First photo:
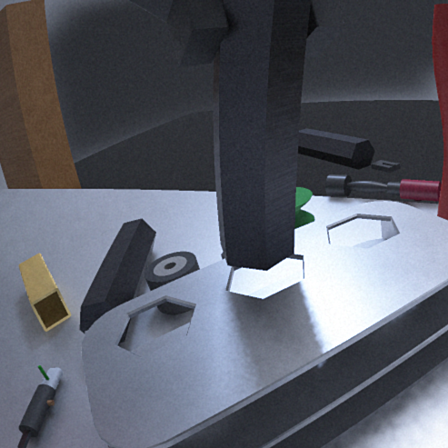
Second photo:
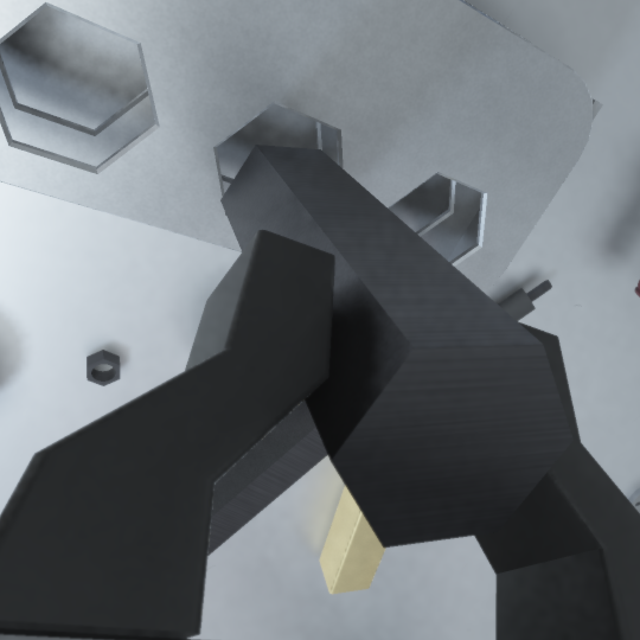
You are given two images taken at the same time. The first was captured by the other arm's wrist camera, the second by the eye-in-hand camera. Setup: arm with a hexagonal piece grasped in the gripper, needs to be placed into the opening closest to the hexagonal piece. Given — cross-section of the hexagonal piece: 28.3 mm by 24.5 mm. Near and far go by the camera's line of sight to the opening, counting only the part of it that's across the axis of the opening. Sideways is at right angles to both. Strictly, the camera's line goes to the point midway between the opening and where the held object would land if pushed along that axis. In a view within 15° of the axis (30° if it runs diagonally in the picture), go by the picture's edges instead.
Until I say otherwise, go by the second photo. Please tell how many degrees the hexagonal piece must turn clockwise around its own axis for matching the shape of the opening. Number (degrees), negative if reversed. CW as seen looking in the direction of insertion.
18
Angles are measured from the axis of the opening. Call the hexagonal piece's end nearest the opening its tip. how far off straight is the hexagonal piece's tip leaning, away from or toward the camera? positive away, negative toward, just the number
+11°
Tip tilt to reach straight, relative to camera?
11° toward the camera.
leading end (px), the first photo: x=256, y=248
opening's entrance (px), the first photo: x=265, y=272
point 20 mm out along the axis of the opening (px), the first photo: x=254, y=222
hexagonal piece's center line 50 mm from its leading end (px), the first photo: x=255, y=111
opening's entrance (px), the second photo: x=282, y=172
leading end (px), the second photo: x=285, y=203
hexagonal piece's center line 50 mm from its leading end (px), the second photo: x=343, y=284
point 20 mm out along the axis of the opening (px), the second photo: x=303, y=214
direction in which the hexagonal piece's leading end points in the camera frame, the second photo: [-0.33, -0.45, 0.83]
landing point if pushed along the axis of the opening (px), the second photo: x=277, y=186
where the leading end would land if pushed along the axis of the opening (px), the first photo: x=261, y=268
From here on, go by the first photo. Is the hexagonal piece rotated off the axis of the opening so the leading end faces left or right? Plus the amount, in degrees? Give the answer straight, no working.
left, 9°
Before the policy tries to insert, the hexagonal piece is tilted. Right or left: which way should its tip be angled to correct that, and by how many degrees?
Right, 9 degrees
